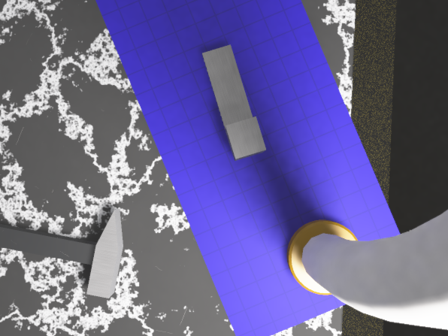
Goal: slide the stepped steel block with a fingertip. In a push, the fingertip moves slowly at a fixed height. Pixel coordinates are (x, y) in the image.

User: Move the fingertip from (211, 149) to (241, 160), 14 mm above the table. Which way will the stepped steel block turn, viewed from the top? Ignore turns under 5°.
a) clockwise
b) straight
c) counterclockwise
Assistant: c
